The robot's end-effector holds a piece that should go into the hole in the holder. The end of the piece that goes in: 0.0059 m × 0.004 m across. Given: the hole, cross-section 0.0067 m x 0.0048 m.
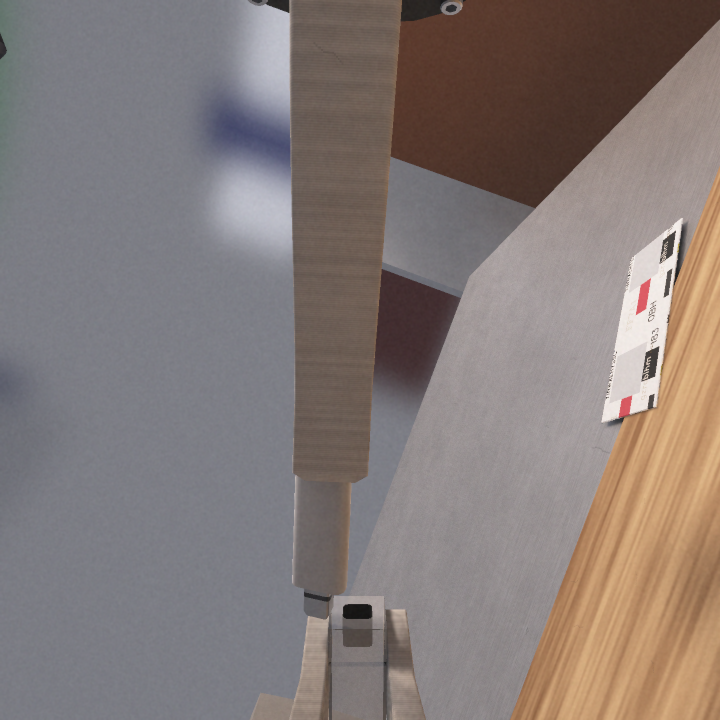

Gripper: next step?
Swing the piece's back end 3 degrees to the left, pivoting on its tip. Roll it 15 degrees anticlockwise, as seen from its back end. Move the piece 8.8 mm to the right and 3.2 mm further from the camera. Then guide it straight in.
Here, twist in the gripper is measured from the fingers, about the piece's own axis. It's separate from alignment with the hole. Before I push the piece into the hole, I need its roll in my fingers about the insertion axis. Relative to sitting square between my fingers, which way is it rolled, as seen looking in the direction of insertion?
Clockwise
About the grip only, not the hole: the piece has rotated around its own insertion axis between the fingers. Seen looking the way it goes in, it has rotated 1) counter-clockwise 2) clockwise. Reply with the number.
2
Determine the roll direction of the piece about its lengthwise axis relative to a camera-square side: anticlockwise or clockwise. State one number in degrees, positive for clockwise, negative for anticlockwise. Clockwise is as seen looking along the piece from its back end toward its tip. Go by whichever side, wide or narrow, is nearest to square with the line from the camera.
19
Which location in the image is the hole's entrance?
[357, 611]
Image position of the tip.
[318, 612]
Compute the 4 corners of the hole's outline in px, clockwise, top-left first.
[343, 604], [371, 604], [372, 618], [342, 618]
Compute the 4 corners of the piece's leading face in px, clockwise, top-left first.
[310, 605], [331, 610], [326, 620], [305, 615]
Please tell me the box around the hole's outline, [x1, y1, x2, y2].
[342, 604, 372, 618]
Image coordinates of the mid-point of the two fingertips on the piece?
[332, 468]
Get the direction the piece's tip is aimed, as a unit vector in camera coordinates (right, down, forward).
[-0.04, 0.99, 0.11]
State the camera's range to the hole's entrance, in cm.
11.5 cm
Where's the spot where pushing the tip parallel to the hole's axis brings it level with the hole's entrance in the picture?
[318, 622]
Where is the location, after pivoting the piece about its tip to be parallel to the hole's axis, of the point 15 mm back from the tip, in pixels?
[317, 548]
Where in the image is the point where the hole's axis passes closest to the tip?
[357, 601]
